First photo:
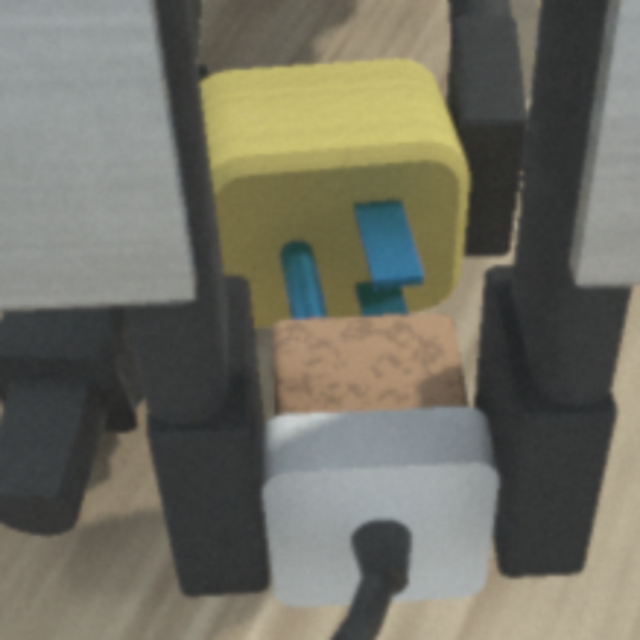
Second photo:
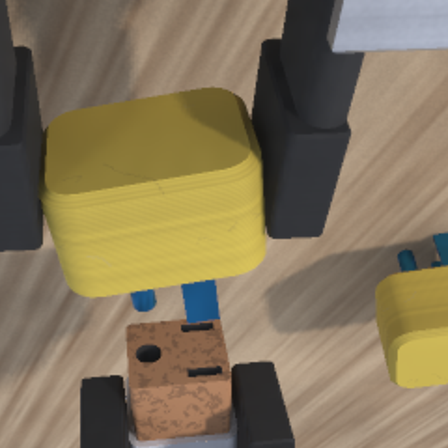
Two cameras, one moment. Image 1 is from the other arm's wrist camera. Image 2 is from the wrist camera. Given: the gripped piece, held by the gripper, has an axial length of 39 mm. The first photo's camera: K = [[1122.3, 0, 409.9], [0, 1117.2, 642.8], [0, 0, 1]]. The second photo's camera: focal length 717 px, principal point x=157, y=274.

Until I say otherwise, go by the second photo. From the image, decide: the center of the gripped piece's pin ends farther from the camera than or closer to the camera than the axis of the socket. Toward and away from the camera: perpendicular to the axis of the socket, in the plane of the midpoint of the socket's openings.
Farther
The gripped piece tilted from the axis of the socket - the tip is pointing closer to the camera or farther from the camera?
Farther
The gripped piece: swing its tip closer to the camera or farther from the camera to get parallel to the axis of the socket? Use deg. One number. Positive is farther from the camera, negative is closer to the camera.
-4
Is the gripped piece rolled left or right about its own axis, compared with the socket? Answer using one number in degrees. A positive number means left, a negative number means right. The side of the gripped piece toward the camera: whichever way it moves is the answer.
0
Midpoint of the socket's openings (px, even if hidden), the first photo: x=364, y=380
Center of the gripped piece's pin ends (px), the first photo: x=358, y=329
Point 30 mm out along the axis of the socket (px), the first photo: x=348, y=234
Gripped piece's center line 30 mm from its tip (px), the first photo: x=324, y=187
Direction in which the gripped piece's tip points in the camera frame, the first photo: [0.19, 0.82, -0.53]
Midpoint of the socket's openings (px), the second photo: x=176, y=351
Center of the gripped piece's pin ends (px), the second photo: x=174, y=300
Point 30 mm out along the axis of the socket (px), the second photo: x=170, y=237
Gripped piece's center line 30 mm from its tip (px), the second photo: x=151, y=180
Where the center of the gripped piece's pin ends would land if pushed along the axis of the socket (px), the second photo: x=176, y=343
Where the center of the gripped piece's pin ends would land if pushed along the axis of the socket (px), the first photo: x=365, y=394
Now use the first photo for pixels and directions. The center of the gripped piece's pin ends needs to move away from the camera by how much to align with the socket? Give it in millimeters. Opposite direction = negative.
-2.2
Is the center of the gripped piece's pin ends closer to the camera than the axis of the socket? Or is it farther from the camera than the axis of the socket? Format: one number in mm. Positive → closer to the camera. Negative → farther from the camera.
-2.2
